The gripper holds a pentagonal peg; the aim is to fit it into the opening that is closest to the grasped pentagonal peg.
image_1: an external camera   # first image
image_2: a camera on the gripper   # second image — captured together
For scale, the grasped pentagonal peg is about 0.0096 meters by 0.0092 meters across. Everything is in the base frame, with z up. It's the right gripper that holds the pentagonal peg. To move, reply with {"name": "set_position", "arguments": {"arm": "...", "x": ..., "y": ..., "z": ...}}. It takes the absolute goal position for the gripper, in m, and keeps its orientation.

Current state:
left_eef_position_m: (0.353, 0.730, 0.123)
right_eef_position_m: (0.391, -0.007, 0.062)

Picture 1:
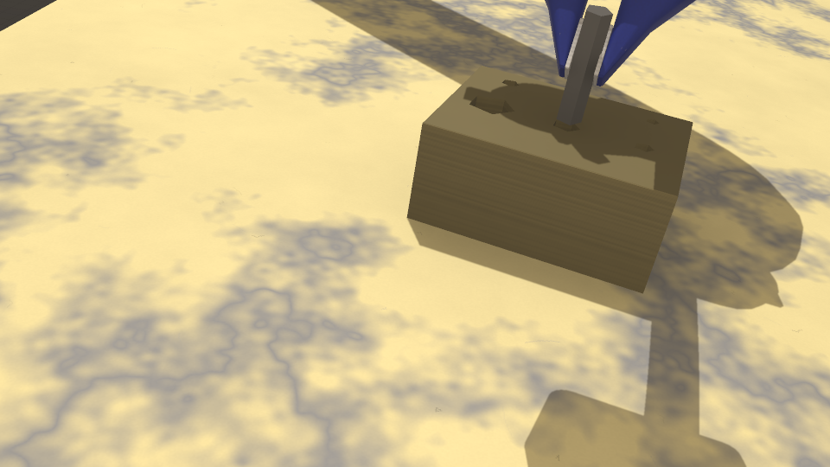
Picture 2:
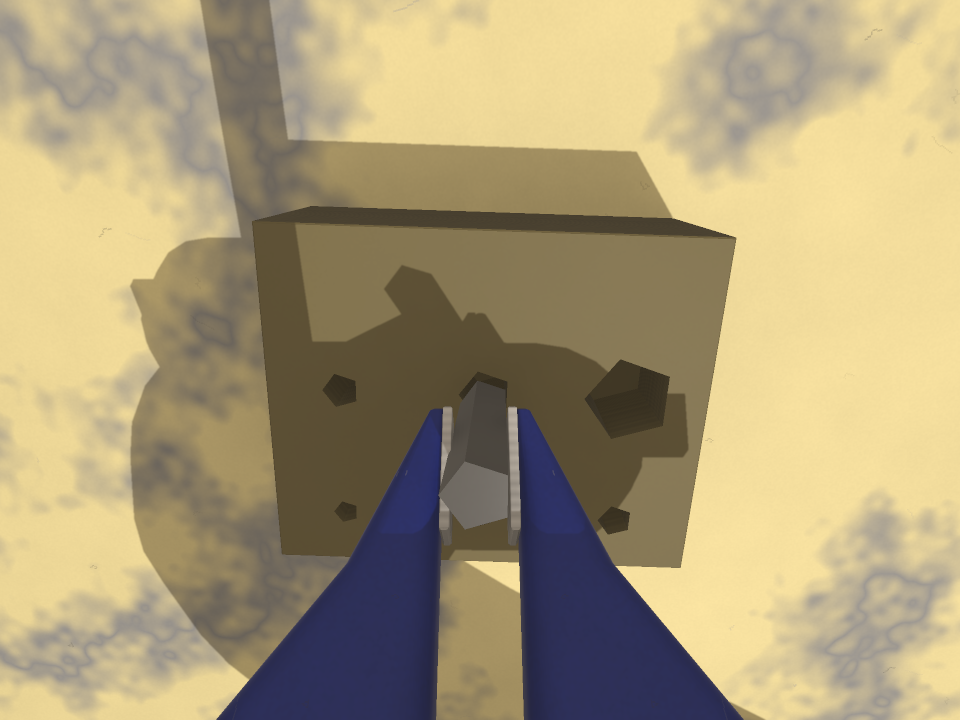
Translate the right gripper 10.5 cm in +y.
{"name": "set_position", "arguments": {"arm": "right", "x": 0.391, "y": 0.098, "z": 0.062}}
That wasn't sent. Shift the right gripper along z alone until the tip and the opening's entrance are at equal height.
{"name": "set_position", "arguments": {"arm": "right", "x": 0.391, "y": -0.007, "z": 0.059}}
